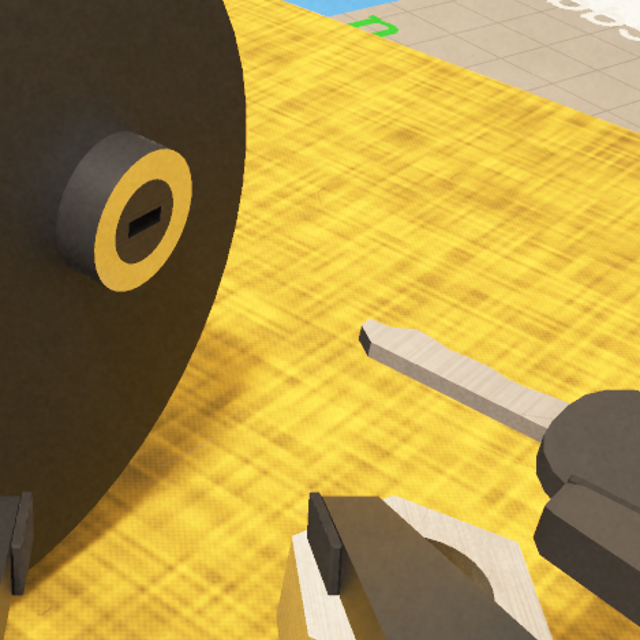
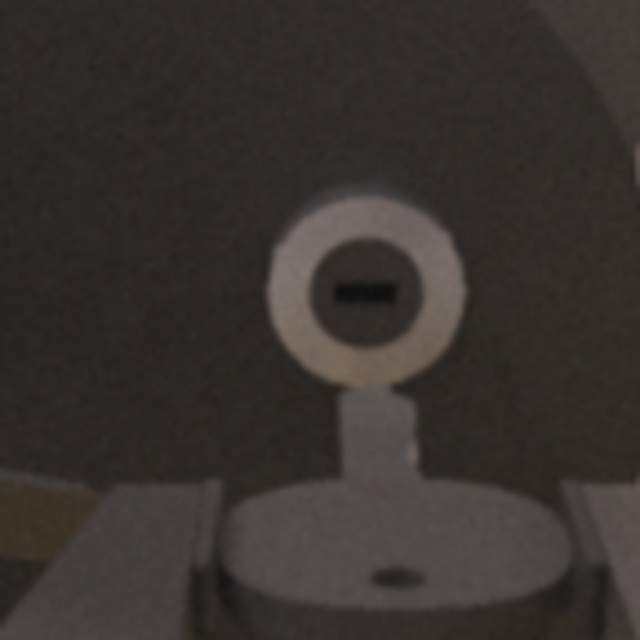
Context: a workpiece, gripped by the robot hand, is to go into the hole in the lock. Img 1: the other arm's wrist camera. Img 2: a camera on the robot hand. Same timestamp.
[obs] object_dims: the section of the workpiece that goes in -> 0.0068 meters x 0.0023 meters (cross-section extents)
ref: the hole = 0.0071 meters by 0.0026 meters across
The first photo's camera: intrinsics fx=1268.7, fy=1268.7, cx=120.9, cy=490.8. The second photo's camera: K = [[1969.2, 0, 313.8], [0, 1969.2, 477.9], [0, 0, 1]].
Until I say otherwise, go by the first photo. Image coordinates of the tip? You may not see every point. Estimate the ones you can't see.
(364, 329)
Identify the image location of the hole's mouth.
(144, 222)
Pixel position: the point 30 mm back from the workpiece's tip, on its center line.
(575, 432)
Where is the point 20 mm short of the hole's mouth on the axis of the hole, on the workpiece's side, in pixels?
(255, 276)
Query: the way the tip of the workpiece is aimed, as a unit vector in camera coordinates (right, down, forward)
[-0.75, -0.47, 0.46]
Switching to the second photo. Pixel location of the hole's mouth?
(366, 293)
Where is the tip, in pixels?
(376, 395)
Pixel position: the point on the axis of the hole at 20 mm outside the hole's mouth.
(371, 343)
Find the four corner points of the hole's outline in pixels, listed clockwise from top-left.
(334, 282), (398, 282), (398, 305), (334, 305)
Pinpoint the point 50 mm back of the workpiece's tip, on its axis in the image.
(398, 612)
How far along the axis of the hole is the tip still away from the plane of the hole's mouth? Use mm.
37.6 mm
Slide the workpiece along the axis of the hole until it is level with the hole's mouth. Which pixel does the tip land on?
(366, 293)
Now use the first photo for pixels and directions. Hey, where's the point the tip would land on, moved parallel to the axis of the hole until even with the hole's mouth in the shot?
(144, 222)
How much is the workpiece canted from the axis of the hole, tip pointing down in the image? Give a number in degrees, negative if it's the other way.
0
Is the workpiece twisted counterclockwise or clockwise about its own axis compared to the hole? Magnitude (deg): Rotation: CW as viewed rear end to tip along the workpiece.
0 degrees
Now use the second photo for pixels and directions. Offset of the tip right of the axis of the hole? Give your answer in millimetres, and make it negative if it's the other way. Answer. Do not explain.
0.0
